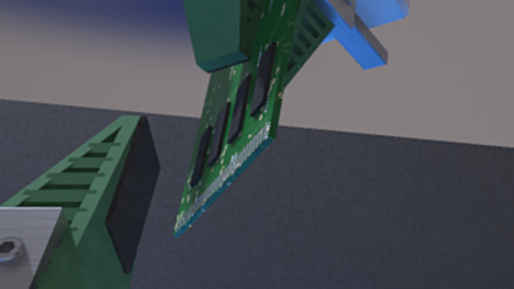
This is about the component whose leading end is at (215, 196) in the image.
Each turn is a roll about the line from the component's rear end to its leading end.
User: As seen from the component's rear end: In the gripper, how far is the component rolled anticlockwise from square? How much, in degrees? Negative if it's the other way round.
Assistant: -30.5
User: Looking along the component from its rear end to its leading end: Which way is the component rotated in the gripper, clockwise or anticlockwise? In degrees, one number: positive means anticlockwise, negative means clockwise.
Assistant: -30.5
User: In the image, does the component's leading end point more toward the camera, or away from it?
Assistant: toward
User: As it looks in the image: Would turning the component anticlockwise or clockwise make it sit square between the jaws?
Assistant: clockwise
